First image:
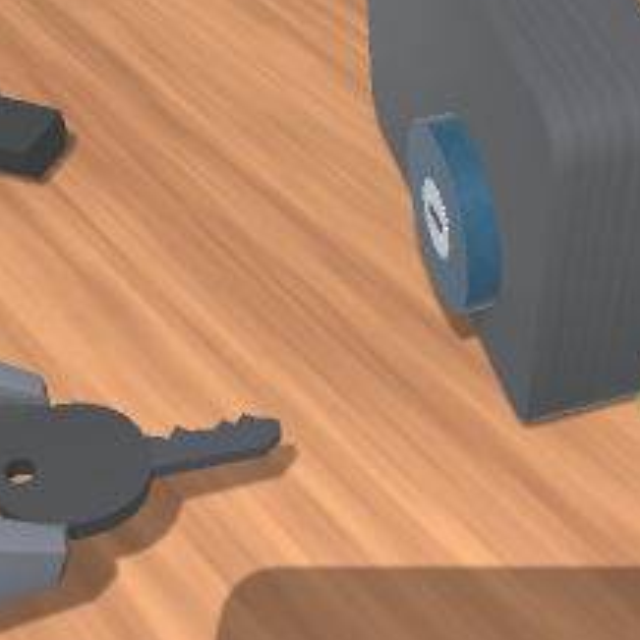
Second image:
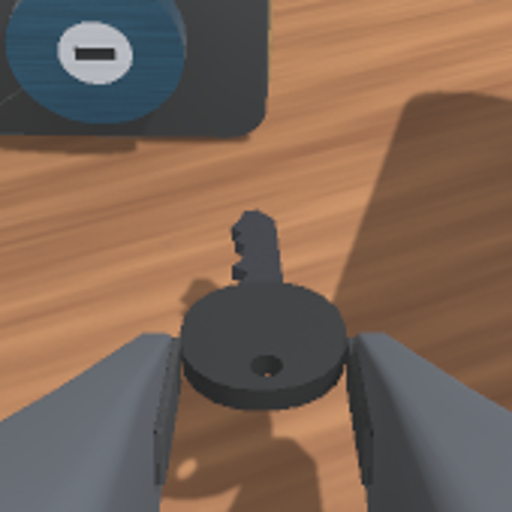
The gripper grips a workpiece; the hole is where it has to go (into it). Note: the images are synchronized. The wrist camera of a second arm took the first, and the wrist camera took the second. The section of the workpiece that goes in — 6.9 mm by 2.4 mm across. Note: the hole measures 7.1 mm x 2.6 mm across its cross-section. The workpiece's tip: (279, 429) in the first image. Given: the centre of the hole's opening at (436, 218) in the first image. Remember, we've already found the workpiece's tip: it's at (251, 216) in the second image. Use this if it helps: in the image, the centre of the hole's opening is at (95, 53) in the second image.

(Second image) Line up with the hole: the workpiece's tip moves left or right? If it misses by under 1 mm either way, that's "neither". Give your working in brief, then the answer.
Leading end at (251, 216), hole at (95, 53)
Gap along the axis ≈ 32.9 mm
Pushed straight in, it lands at (253, 91)
Its miss has a component of 161.5 px right
Scale that way ≈ 5.68 px/mm
Offset = 161.5 / 5.68 = 28.4 mm
=> Left
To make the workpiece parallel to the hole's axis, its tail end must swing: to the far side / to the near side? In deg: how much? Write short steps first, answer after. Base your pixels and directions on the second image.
If it were straight, the workpiece would be seen about 43° from end-on
It's seen about 33° from end-on
Its tail end leans 43 - 33 = 10° to the near side, so its leading end points to the far side
=> Far side, 10°
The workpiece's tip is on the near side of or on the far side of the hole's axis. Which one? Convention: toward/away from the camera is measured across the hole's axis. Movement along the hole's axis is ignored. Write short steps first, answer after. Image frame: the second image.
The second image: leading end at (251, 216), hole at (95, 53)
The first image: leading end at (279, 429), hole at (436, 218)
Let g be the gap along the axis, d the offset away from the second image's camera, and s the offset to the right in the second image
s ≈ 28.4 mm
In the second image it looks 18.7 mm out along the axis: 0.57 g + 0.81 d - 0.11 s = 18.7
In the first image it looks 28.6 mm out along the axis: 0.97 g + 0.18 d - 0.15 s = 28.6
Solving: g = 33.2 mm, d = 3.6 mm
=> Far side
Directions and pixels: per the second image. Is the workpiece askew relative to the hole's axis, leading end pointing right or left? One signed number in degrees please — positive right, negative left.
-2
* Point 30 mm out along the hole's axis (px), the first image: (251, 259)
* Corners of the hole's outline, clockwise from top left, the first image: (429, 198), (443, 227), (443, 239), (429, 210)
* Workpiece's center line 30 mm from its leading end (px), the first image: (65, 470)
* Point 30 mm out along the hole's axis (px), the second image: (69, 163)
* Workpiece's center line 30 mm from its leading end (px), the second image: (263, 345)
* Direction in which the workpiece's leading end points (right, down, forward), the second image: [-0.06, -0.46, 0.89]
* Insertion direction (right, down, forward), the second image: [0.00, -0.60, 0.80]
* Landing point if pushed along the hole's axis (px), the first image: (493, 375)
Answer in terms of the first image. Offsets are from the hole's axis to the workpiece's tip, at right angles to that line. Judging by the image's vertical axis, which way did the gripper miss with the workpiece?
Down
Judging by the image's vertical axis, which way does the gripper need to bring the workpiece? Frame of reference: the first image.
Up
